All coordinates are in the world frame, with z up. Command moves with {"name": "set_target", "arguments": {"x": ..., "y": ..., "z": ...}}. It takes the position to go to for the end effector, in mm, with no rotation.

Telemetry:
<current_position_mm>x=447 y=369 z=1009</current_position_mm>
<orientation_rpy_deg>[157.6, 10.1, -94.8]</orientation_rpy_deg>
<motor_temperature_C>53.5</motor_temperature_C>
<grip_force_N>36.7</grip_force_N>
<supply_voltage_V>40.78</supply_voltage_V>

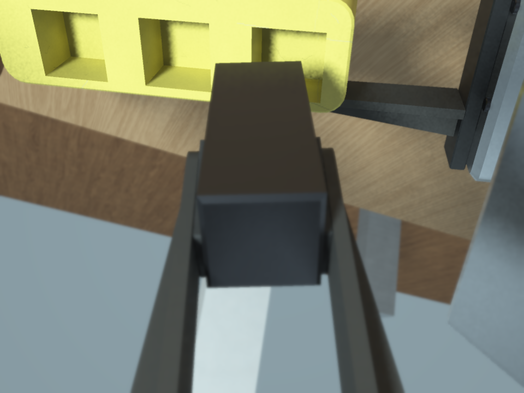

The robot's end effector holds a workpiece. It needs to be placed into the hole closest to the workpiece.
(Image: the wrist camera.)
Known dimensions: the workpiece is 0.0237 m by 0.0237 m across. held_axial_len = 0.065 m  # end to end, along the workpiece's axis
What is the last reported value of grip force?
36.7 N
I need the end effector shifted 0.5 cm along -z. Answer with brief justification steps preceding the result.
Now at x=447 y=369 z=1009
Move by x=0 y=0 z=-5
x: 447 + 0 = 447
y: 369 + 0 = 369
z: 1009 - 5 = 1004
=> {"name": "set_target", "arguments": {"x": 447, "y": 369, "z": 1004}}
